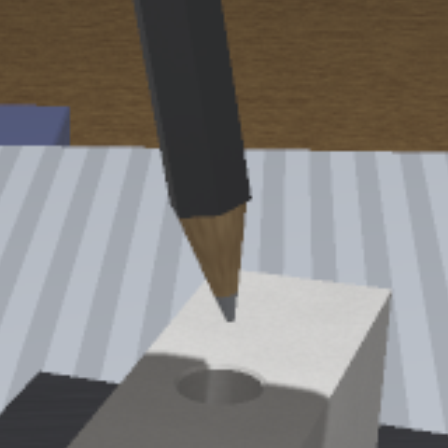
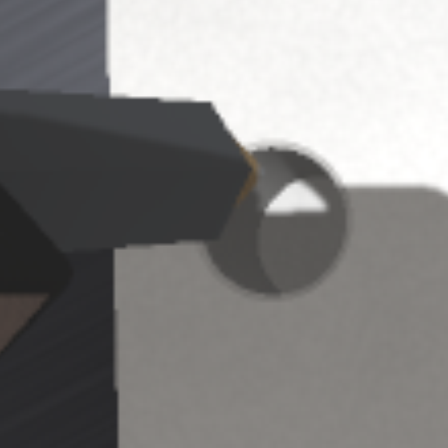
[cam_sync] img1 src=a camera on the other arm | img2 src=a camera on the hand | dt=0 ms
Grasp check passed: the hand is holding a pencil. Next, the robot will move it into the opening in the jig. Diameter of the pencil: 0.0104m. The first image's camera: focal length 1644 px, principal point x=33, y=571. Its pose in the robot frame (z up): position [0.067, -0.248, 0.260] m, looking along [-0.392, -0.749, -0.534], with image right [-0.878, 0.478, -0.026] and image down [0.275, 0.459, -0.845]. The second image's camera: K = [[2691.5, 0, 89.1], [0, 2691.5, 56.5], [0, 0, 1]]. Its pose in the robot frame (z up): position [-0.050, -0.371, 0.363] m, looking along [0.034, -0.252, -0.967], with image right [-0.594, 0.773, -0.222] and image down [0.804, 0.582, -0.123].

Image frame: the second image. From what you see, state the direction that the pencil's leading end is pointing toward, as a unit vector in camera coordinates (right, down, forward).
[0.38, 0.04, 0.92]
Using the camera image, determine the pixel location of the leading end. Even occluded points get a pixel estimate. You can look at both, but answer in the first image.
x=230, y=320
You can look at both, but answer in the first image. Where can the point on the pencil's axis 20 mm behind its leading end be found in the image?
x=204, y=169
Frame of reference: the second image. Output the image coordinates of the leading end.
x=256, y=172
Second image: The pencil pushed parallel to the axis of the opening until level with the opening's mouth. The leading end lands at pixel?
x=273, y=180
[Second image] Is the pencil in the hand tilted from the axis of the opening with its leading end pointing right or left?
Right
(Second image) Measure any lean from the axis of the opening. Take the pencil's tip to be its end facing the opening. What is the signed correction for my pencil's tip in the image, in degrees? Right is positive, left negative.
-10°
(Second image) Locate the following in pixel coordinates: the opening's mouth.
x=272, y=220
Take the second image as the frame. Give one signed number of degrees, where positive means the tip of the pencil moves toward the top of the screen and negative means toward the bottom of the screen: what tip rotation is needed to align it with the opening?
-5
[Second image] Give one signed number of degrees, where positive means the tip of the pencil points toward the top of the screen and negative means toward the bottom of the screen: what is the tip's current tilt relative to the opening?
5
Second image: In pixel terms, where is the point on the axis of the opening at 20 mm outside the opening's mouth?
x=224, y=200
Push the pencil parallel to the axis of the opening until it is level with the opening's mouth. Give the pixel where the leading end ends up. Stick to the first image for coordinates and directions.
x=228, y=374
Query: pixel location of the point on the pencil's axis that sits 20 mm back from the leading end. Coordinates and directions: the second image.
x=154, y=173
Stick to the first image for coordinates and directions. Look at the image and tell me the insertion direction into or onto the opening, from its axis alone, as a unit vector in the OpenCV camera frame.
[0.03, 0.84, 0.53]
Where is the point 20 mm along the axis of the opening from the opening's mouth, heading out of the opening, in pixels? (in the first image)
x=225, y=232
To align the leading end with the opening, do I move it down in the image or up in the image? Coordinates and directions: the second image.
Down
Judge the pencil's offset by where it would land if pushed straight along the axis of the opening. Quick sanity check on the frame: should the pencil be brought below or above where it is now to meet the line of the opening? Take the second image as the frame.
Below
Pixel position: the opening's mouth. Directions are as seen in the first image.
x=220, y=383
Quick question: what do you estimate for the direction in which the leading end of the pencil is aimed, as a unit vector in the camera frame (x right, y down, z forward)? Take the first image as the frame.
[0.21, 0.82, 0.53]
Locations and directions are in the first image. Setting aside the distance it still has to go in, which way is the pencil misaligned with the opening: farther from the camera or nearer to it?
Farther
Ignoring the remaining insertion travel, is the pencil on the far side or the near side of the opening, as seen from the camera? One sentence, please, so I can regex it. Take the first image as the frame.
It is on the far side.
